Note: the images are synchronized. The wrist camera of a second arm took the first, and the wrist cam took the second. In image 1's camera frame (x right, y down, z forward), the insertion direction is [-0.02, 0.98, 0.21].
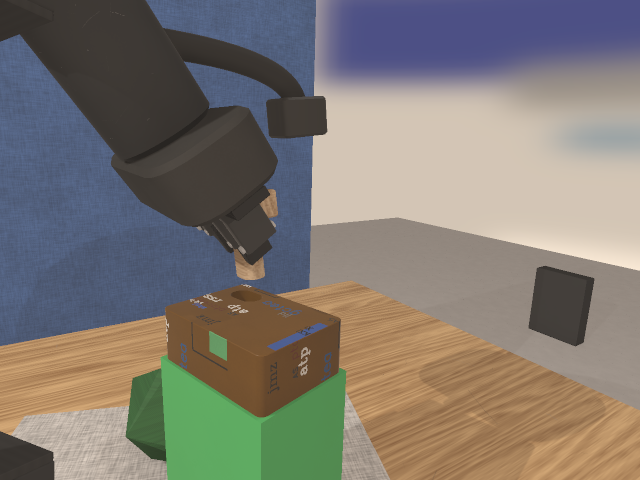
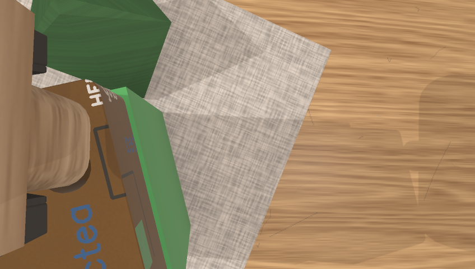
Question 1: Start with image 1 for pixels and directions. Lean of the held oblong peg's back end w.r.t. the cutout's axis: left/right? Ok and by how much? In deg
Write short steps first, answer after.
Tip at (250, 275)
10 mm back along its center line: (249, 259)
If it were straight, that would be at (250, 259)
The difference has a component of 1.8 px left
At about 1.63 px/mm, that's 1.8 / 1.63 = 1.1 mm
Its back end leans asin(1.1 / 10) = 6° that way, so its tip points right
So: 6 degrees left
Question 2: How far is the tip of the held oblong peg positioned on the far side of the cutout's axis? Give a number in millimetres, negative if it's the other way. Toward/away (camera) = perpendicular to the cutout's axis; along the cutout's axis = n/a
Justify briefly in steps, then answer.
Image 1: tip at (250, 275), cutout at (246, 295)
Image 2: tip at (61, 142), cutout at (60, 154)
Let g be the gap along the axis, d the offset away from image 1's camera, and s the offset to the right in image 1
s ≈ 2.9 mm
In image 1 it looks 12.6 mm out along the axis: 0.94 g + 0.34 d = 12.6
In image 2 it looks -2.9 mm across the axis (down is positive): -0.85 d + 0.53 s = -2.9
Solving: g = 11.5 mm, d = 5.2 mm
So: +5.2
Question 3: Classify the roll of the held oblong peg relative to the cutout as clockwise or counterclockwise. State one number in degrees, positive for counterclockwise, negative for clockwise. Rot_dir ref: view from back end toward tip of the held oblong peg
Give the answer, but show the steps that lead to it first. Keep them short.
Across its tip, its midline runs from (240, 277) to (260, 272)
Matched to the cutout, that would run from (242, 278) to (259, 272)
So it's rolled about 14° clockwise
So: -14
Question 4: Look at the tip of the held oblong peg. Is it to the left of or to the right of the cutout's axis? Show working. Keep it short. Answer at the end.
Tip at (250, 275), cutout at (246, 295)
Gap along the axis ≈ 11.5 mm
Pushed straight in, it lands at (251, 292)
Its miss has a component of 4.7 px right
Scale that way ≈ 1.62 px/mm
Offset = 4.7 / 1.62 = 2.9 mm
So: Right
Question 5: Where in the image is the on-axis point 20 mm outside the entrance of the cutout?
(246, 264)
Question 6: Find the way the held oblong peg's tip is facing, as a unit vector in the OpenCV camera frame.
[0.09, 0.97, 0.21]
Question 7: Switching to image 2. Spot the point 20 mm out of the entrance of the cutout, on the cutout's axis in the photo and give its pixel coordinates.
(20, 158)
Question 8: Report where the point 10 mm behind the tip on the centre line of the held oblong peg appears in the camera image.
(36, 139)
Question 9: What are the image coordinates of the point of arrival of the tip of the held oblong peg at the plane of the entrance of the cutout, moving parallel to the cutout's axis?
(79, 141)
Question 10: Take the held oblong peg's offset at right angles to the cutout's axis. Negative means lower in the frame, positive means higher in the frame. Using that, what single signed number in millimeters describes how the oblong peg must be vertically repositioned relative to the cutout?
-3.1 mm
